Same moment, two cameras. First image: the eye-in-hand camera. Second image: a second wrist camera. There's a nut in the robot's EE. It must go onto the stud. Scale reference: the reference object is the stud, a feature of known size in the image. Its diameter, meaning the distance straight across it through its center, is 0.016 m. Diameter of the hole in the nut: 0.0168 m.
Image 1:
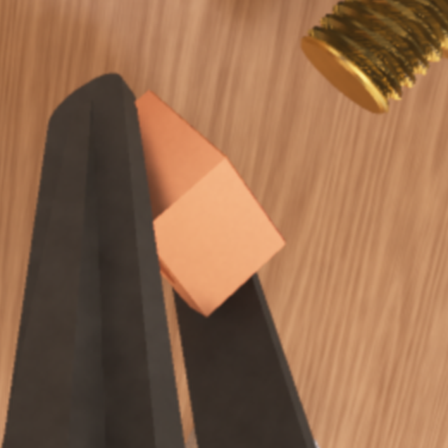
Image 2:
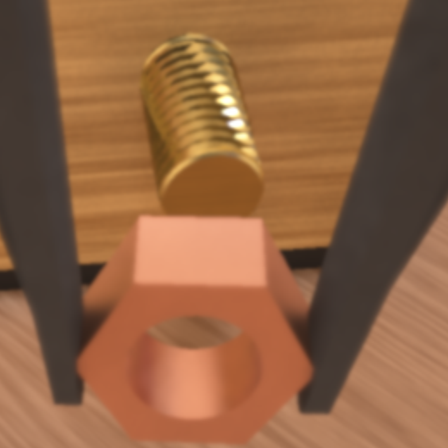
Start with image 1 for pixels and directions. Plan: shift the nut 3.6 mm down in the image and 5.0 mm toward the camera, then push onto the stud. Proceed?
Not yet. That move goes the wrong way. Swing the nut's rear end 3 degrees down in the image and 11 degrees away from the camera, pivoting on its leading end. Shift the nut 3.6 mm down in the image and 5.0 mm away from the camera. Then guide it straight on.
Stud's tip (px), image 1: (339, 77)
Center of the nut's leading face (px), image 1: (207, 169)
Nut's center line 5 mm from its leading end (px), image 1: (180, 193)
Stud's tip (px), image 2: (212, 196)
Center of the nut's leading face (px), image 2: (194, 300)
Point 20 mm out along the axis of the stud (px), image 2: (233, 295)
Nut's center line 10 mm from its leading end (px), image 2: (193, 350)
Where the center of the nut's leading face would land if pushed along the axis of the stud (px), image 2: (173, 186)
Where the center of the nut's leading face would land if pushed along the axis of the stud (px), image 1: (325, 54)
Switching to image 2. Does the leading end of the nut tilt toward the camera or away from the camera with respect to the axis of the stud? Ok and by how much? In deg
10 degrees away
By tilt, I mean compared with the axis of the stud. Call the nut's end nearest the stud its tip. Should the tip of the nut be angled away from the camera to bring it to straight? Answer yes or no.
no
